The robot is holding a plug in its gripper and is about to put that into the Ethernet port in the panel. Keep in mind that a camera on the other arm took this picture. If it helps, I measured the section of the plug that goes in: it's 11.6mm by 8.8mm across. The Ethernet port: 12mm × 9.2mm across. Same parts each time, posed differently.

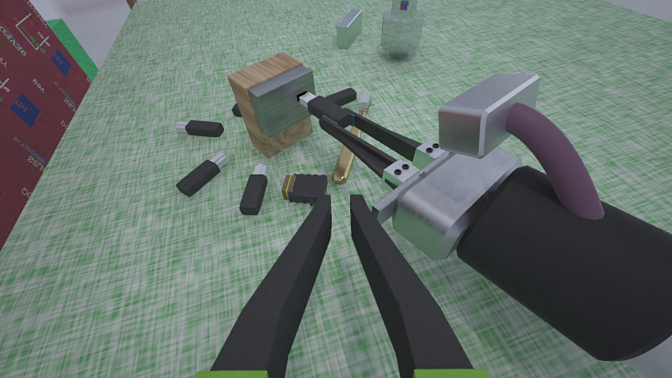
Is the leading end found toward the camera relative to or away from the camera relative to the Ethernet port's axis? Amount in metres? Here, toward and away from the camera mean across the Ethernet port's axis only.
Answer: toward, 0.0001 m

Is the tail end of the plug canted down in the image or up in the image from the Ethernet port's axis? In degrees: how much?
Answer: 0 degrees

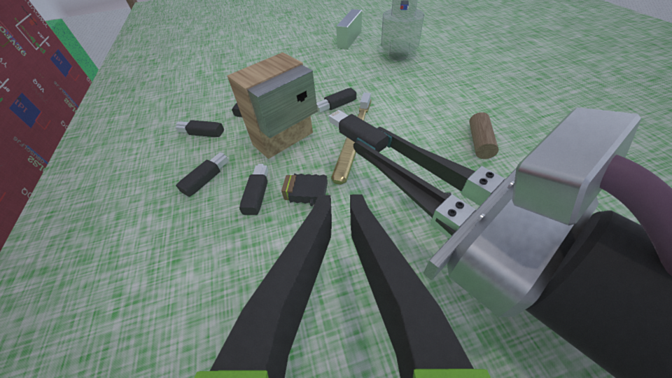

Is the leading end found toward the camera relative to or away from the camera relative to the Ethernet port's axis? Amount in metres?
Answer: away, 0.0001 m

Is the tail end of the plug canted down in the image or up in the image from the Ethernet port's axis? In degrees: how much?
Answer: 0 degrees

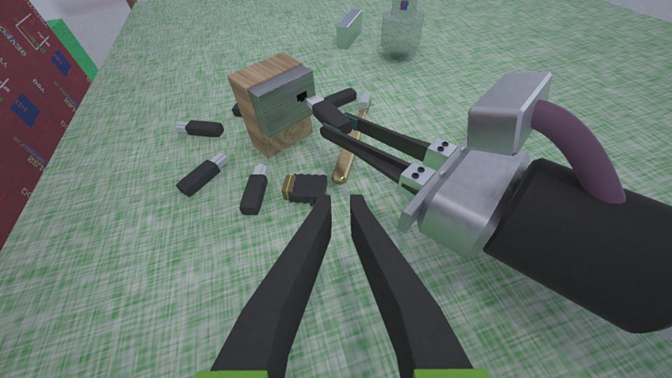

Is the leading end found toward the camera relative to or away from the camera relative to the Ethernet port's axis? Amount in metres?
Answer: away, 0.0032 m

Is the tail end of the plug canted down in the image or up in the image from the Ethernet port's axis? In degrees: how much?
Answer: down, 7 degrees

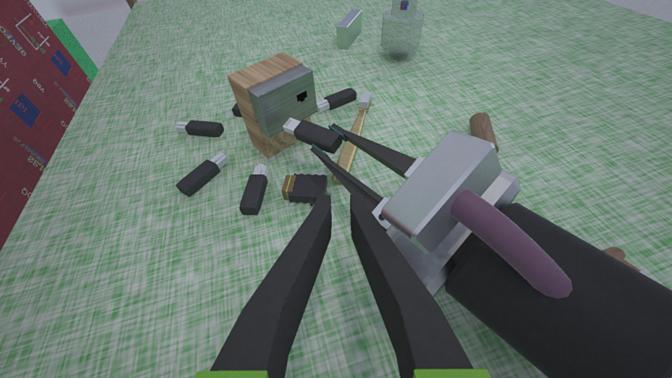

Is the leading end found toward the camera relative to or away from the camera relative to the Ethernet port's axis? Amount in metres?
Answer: toward, 0.0087 m

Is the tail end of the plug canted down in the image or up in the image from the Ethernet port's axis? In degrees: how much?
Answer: up, 11 degrees

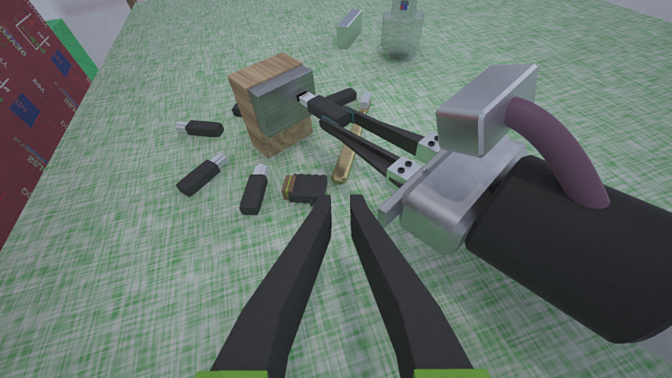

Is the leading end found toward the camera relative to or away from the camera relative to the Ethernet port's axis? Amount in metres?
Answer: away, 0.0001 m

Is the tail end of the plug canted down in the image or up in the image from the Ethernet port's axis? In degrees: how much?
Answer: 0 degrees

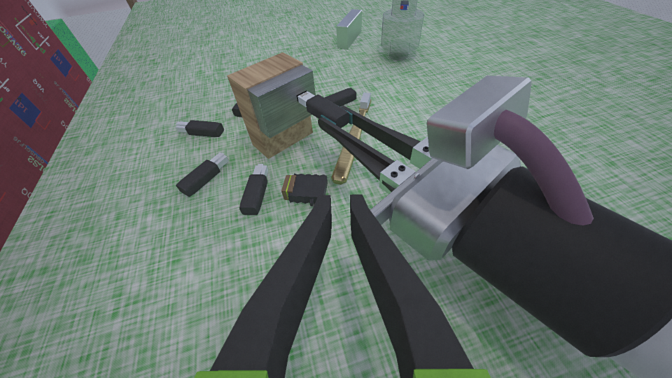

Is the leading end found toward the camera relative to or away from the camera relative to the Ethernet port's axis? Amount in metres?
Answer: 0.0000 m

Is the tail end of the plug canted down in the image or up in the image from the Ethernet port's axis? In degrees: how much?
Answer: 0 degrees

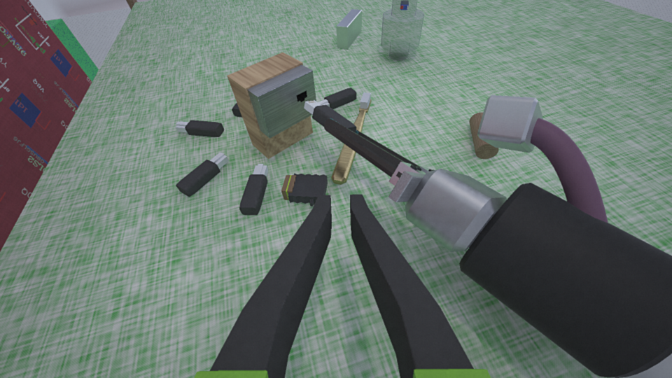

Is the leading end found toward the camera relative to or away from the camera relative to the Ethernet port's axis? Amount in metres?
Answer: away, 0.0032 m

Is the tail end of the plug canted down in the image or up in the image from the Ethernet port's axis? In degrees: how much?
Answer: down, 3 degrees

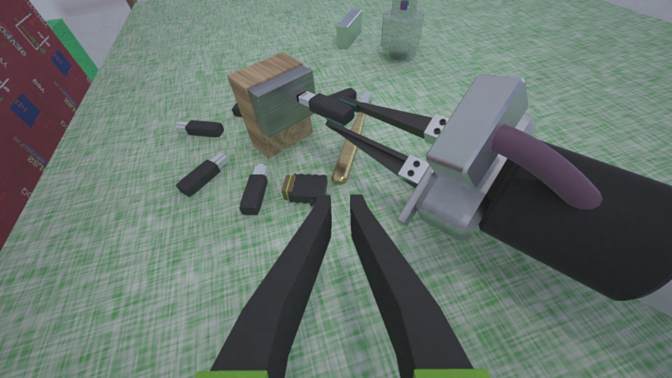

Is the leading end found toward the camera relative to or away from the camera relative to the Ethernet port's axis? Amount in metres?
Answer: 0.0000 m

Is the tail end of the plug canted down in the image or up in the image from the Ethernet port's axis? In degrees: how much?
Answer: up, 6 degrees
